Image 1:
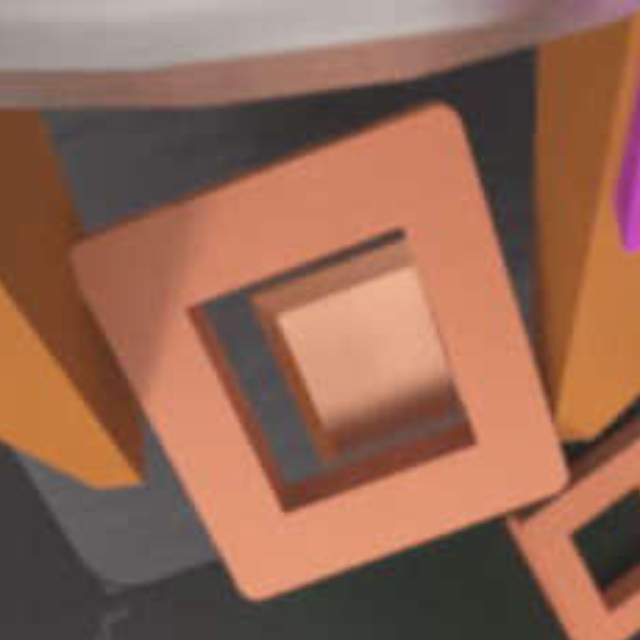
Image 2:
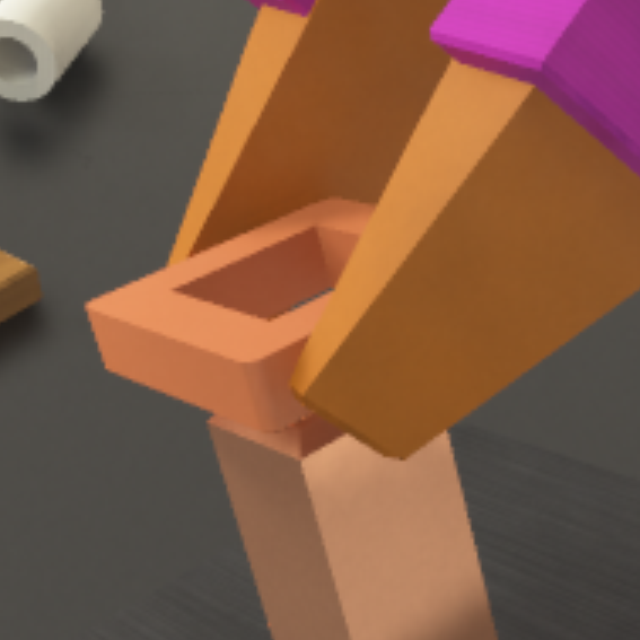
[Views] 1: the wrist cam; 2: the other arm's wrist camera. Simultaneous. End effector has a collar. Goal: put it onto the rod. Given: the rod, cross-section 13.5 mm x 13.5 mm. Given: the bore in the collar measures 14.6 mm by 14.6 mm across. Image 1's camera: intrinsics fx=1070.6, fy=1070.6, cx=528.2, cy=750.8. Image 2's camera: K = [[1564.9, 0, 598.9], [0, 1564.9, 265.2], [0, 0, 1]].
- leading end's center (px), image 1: (339, 357)
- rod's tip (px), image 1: (372, 362)
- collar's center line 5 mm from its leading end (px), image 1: (339, 376)
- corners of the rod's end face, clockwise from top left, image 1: (276, 316), (413, 265), (462, 404), (335, 451)
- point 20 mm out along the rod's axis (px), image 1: (380, 449)
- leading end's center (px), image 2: (312, 335)
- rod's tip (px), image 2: (316, 386)
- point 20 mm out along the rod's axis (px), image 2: (252, 153)
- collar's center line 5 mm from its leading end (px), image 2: (297, 279)
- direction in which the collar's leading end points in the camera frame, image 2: [0.17, 0.91, 0.36]
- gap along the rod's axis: 3.4 mm
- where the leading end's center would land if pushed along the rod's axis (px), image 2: (322, 372)
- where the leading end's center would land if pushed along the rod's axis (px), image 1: (339, 345)
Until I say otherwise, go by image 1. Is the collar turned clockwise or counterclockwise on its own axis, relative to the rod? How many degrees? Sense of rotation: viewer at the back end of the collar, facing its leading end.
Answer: 0 deg
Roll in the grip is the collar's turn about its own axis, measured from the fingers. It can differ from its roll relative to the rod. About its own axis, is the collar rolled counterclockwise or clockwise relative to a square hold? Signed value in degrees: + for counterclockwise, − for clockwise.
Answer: 14
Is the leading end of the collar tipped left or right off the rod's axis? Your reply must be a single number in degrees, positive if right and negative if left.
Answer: 0
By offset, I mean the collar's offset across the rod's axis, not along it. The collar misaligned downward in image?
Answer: No
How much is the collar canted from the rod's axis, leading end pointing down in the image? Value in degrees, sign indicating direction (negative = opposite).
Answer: 0
